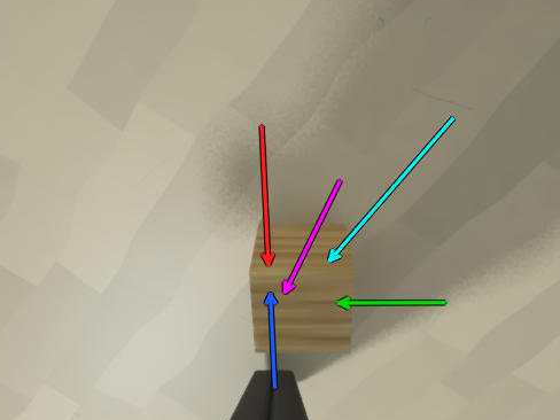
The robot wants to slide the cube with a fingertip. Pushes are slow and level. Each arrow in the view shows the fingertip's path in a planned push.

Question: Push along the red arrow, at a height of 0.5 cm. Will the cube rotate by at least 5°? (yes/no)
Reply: yes

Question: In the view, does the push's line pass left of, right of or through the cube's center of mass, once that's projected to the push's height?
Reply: Left of it

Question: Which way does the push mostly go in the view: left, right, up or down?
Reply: down

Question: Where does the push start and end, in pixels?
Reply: From (261, 126) to (268, 264)
